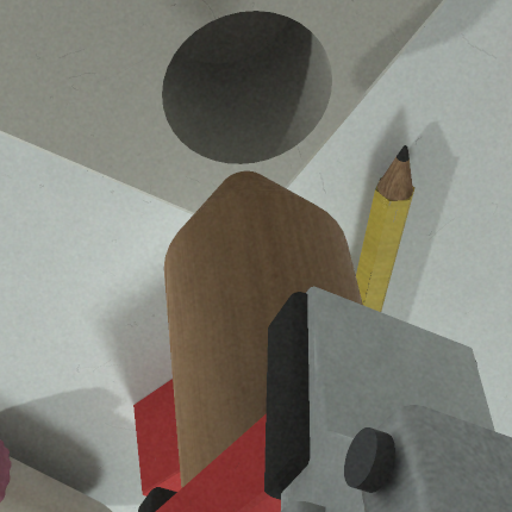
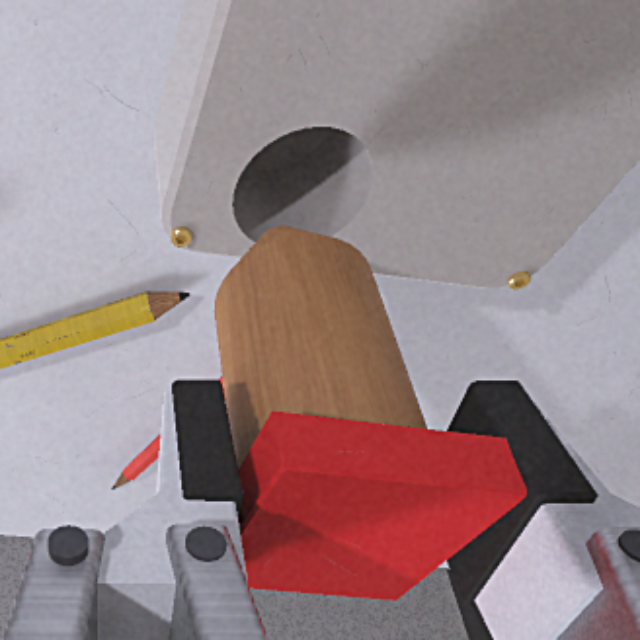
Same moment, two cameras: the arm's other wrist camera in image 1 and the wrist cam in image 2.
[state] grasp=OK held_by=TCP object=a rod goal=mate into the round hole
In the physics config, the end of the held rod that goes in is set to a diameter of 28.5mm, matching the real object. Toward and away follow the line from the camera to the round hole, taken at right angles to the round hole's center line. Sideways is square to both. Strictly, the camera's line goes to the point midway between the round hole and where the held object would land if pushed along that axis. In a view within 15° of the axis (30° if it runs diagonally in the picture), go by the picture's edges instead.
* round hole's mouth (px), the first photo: (248, 93)
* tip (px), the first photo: (244, 191)
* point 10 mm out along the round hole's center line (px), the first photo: (257, 130)
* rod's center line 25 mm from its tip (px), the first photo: (263, 304)
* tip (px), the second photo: (278, 244)
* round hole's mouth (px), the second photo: (301, 193)
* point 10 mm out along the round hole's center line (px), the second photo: (310, 222)
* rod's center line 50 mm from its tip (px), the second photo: (324, 442)
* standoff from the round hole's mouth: 16.4 mm
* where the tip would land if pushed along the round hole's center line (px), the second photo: (266, 194)
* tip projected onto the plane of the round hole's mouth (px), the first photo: (230, 129)

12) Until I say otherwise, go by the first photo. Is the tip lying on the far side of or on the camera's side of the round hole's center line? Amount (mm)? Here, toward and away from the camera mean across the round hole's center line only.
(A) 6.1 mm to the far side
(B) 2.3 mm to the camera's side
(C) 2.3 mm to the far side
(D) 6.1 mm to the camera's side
A

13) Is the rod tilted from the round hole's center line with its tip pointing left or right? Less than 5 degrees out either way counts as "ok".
ok

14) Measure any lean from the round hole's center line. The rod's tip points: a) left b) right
b

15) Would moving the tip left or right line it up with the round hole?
right

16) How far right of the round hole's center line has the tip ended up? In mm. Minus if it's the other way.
-4.4

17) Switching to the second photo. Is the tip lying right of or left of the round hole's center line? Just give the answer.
left
